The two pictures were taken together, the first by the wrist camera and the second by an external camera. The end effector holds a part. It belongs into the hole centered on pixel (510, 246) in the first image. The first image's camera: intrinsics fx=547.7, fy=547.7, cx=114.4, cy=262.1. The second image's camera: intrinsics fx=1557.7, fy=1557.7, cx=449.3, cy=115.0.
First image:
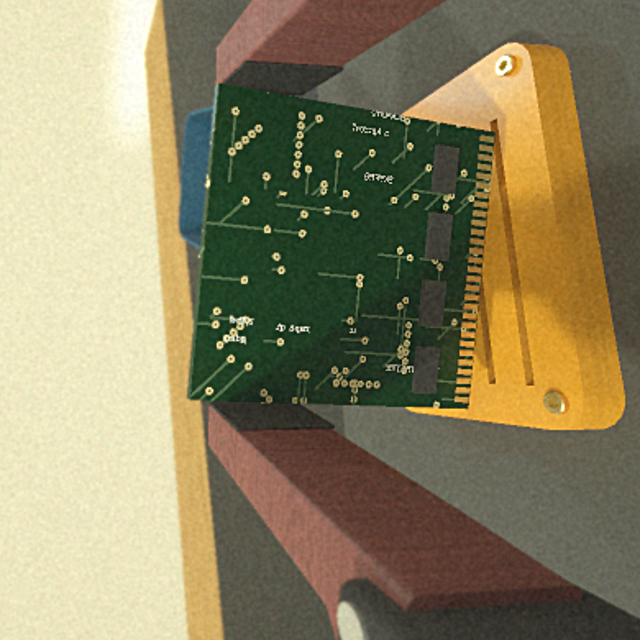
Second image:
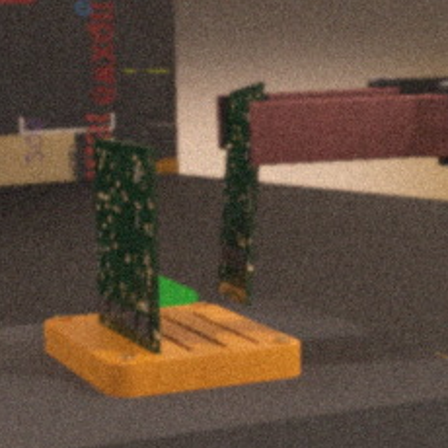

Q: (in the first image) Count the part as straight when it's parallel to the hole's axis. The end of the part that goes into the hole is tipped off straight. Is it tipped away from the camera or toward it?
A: away
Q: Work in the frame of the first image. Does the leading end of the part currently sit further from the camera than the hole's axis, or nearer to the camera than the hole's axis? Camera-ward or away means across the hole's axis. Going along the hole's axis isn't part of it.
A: Nearer
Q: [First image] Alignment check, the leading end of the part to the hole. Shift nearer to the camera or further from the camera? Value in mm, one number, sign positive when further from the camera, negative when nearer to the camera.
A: +2
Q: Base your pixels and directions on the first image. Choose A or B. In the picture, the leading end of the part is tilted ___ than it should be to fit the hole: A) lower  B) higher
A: A
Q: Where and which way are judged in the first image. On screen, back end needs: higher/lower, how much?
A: Lower, 4°
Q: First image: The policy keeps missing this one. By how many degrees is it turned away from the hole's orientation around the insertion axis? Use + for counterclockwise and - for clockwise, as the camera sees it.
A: -12°
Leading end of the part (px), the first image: (479, 270)
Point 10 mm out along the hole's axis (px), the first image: (470, 245)
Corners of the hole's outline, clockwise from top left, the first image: (490, 124), (497, 120), (534, 382), (525, 382)
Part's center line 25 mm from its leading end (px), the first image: (380, 260)
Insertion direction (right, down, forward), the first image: [0.99, 0.02, 0.14]
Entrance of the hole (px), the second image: (224, 327)
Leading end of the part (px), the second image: (233, 298)
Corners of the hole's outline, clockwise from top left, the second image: (190, 313), (196, 313), (261, 342), (255, 343)
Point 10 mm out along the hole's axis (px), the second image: (223, 294)
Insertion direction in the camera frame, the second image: [0.02, 1.00, 0.05]
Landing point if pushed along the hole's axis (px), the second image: (233, 329)
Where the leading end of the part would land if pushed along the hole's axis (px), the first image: (518, 271)
